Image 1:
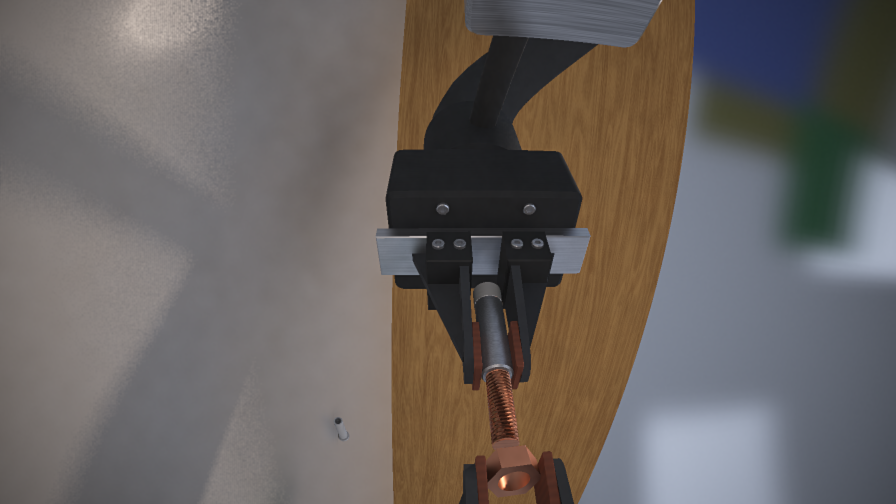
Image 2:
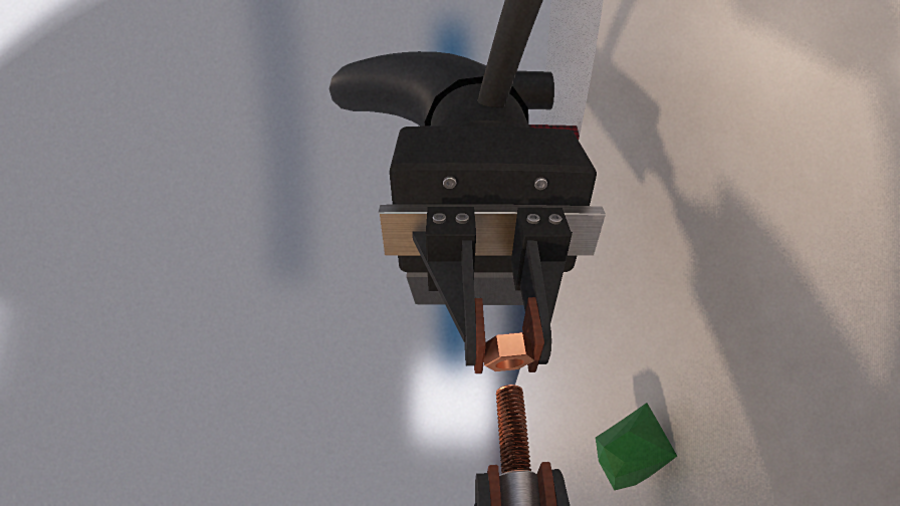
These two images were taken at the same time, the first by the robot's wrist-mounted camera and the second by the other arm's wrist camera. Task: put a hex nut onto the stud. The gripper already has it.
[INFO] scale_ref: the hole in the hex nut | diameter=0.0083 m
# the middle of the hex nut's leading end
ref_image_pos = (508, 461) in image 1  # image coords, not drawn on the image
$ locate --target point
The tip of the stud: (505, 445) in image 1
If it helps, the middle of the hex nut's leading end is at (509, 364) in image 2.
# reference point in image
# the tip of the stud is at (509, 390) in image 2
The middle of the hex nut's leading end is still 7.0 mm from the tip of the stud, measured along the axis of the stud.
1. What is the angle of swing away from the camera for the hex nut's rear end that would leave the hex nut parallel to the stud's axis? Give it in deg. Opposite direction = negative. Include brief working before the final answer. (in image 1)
If it were straight, the hex nut would be seen about 64° from end-on
It's seen about 52° from end-on
Its rear end leans 64 - 52 = 12° towards the camera, so its leading end points away from the camera
Answer: 12

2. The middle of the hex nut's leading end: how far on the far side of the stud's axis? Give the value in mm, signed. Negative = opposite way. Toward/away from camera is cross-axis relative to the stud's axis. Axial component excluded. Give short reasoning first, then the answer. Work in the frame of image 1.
Image 1: leading end at (508, 461), stud at (505, 445)
Image 2: leading end at (509, 364), stud at (509, 390)
Let g be the gap along the axis, d the offset away from image 1's camera, and s the offset to the right in image 1
s ≈ 0.3 mm
In image 1 it looks 4.5 mm out along the axis: 0.88 g + 0.47 d = 4.5
In image 2 it looks 7.8 mm out along the axis: 0.88 g - 0.44 d + 0.15 s = 7.8
Solving: g = 7.0 mm, d = -3.6 mm
Answer: -3.6

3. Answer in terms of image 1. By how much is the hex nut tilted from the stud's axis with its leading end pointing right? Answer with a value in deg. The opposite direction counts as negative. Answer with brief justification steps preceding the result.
Leading end at (508, 461)
10 mm back along its center line: (516, 491)
If it were straight, that would be at (512, 495)
The difference has a component of 4.8 px right
At about 4.07 px/mm, that's 4.8 / 4.07 = 1.2 mm
Its rear end leans asin(1.2 / 10) = 7° that way, so its leading end points left
Answer: -7
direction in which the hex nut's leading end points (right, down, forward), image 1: [-0.10, -0.36, 0.93]
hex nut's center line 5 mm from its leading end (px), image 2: (507, 348)
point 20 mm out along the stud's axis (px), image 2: (503, 335)
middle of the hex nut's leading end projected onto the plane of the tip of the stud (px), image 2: (511, 384)
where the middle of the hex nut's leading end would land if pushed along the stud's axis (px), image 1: (506, 439)

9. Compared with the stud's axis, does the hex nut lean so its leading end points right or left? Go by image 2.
right

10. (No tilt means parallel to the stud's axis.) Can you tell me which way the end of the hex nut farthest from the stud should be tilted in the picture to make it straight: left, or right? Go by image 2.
Right
